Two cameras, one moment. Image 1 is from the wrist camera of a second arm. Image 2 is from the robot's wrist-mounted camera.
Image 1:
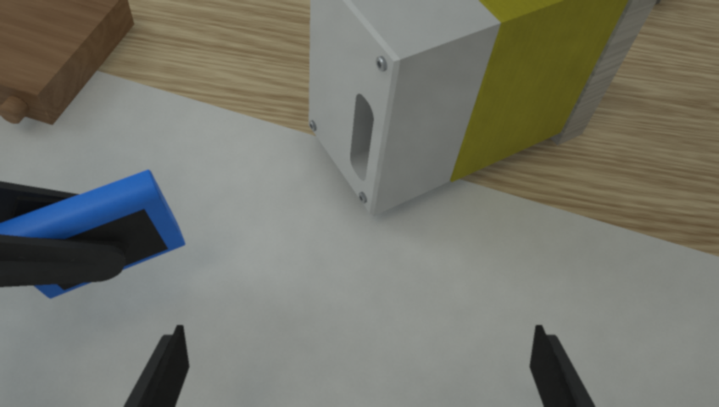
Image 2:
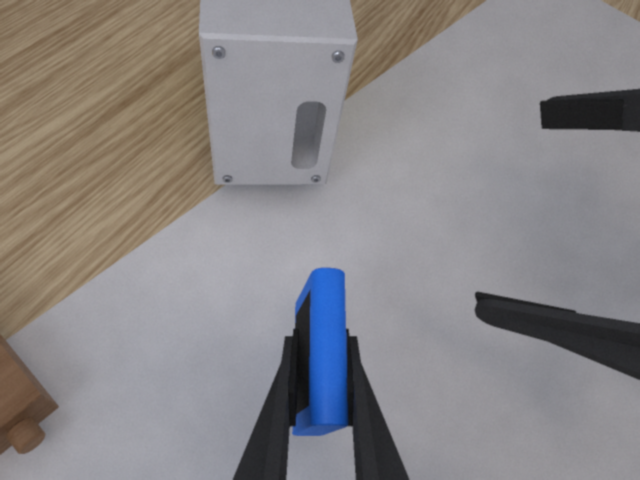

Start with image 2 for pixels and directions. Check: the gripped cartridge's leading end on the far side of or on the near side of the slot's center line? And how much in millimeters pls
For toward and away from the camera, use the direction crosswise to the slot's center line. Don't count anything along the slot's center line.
1.2 mm to the near side
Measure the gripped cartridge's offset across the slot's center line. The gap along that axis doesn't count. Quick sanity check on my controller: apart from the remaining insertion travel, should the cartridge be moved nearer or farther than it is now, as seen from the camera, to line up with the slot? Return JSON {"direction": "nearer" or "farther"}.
{"direction": "farther"}
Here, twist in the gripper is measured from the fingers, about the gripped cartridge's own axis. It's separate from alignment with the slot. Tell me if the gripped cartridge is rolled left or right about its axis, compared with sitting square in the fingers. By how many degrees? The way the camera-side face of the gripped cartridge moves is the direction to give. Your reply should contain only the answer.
12° right
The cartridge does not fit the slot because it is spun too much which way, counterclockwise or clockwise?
clockwise
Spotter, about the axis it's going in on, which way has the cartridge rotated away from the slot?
Clockwise
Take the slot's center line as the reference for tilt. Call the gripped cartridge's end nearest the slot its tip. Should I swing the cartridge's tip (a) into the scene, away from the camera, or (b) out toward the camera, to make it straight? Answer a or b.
a
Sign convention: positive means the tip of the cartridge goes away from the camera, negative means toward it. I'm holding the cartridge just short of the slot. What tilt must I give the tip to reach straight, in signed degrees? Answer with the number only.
4
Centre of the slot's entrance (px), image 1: (361, 139)
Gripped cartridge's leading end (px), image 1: (169, 209)
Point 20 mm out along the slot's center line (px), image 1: (305, 162)
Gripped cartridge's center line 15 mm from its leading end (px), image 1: (117, 229)
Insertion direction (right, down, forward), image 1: [0.86, -0.38, 0.34]
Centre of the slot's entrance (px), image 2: (307, 138)
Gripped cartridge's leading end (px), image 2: (318, 289)
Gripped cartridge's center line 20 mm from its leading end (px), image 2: (317, 353)
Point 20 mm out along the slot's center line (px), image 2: (312, 180)
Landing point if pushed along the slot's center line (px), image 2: (302, 136)
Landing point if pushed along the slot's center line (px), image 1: (358, 133)
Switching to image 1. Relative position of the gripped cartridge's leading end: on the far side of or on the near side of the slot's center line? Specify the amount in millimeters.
0.4 mm to the far side
